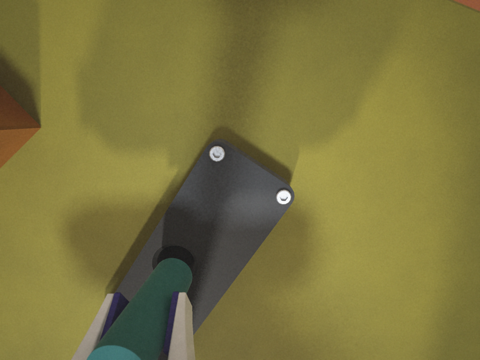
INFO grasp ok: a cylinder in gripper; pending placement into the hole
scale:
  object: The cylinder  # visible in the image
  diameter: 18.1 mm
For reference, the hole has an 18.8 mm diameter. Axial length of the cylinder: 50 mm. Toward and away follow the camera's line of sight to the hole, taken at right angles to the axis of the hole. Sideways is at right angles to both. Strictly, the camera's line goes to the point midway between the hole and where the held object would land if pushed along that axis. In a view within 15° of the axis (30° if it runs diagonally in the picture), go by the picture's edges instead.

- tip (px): (173, 275)
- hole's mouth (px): (174, 264)
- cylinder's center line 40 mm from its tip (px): (133, 344)
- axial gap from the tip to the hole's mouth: 7.4 mm
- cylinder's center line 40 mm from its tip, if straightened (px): (141, 350)
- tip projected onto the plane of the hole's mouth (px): (177, 267)

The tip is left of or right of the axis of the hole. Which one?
right

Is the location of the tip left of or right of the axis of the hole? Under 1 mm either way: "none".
right

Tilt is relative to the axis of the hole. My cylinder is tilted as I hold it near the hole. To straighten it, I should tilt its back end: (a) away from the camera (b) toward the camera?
a

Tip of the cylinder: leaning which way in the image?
Right

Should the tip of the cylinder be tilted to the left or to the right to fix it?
The tip should be tilted to the left.

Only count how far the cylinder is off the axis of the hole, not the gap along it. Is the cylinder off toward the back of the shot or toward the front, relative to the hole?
Toward the back

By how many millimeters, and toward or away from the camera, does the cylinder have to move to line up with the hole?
0.8 mm toward the camera.
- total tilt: 5°
